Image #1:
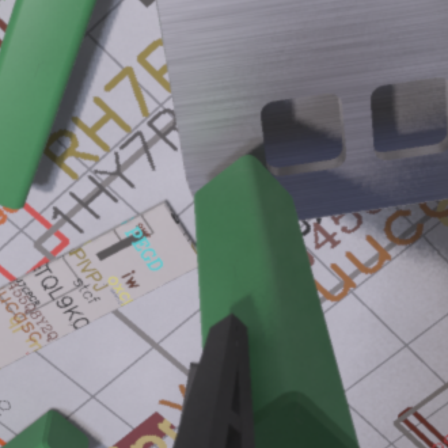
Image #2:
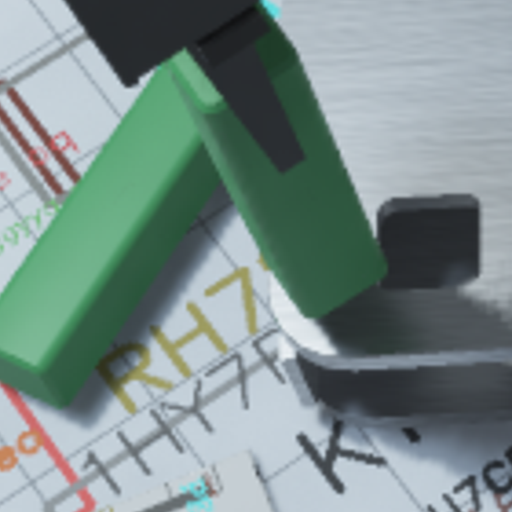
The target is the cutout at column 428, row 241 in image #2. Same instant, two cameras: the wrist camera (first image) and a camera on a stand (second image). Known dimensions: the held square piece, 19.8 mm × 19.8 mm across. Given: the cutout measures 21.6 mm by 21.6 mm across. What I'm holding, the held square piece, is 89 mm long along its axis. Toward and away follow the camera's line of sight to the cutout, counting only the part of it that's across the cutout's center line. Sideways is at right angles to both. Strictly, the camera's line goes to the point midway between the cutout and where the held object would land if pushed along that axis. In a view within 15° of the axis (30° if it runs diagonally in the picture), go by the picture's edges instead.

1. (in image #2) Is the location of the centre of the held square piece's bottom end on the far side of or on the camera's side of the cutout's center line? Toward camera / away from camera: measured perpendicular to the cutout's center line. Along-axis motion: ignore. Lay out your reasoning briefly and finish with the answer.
Image #2: leading end at (326, 264), cutout at (428, 241)
Image #1: leading end at (243, 197), cutout at (304, 135)
Let g be the gap along the axis, d the offset away from image #2's camera, and s the offset to the right in image #2
s ≈ -20.5 mm
In image #2 it looks 2.4 mm out along the axis: 0.5 g + 0.87 d + 0.03 s = 2.4
In image #1 it looks 9.7 mm out along the axis: 0.4 g - 0.91 d - 0.11 s = 9.7
Solving: g = 11.5 mm, d = -3.1 mm
Answer: Camera's side
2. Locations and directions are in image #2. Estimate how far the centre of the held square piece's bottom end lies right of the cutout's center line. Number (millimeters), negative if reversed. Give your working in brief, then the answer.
Leading end at (326, 264), cutout at (428, 241)
Gap along the axis ≈ 11.4 mm
Pushed straight in, it lands at (337, 290)
Its miss has a component of 102.5 px left
Scale that way ≈ 4.99 px/mm
Offset = 102.5 / 4.99 = 20.5 mm
Answer: -20.5
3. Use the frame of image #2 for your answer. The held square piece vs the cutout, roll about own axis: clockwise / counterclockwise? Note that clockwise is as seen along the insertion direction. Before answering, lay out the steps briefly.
Across its leading end, its midline runs from (288, 287) to (363, 240)
Matched to the cutout, that would run from (282, 267) to (369, 261)
So it's rolled about 32° counterclockwise
Answer: Counterclockwise
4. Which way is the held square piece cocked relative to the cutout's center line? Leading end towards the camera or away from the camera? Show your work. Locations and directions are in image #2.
If it were straight, the held square piece would be seen about 30° from end-on
It's seen about 28° from end-on
Its rear end leans 30 - 28 = 2° towards the camera, so its leading end points away from the camera
Answer: Away
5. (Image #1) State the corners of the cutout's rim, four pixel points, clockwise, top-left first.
(258, 103), (340, 91), (347, 166), (268, 177)
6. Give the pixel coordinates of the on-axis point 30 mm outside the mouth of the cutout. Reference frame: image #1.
(321, 183)
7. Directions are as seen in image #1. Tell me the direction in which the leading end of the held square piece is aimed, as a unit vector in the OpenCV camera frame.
[-0.07, -0.42, 0.90]
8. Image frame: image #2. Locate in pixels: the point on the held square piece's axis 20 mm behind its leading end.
(305, 220)
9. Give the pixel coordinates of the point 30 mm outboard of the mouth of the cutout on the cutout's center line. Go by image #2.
(402, 169)
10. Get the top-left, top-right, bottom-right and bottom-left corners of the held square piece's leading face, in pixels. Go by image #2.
(266, 255), (341, 209), (386, 272), (311, 320)
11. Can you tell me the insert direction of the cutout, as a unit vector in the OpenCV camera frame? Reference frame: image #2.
[0.03, 0.46, 0.89]
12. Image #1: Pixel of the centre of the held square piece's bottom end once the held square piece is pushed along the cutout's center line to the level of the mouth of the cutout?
(240, 178)
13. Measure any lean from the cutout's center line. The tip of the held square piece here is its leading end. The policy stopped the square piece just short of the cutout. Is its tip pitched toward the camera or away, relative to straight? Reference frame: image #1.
Its tip is pitched toward the camera.
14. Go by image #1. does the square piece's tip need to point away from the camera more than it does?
yes
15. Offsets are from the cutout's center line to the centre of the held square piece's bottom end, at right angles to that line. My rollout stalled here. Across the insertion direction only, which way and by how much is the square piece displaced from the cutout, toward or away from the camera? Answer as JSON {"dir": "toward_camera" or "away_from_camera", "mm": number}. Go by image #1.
{"dir": "away_from_camera", "mm": 7.7}
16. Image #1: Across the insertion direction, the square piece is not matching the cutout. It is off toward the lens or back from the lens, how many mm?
Back from the lens, 7.7 mm.
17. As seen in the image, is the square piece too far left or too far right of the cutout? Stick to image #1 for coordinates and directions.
Too far left
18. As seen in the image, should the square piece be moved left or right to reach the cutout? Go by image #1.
Right
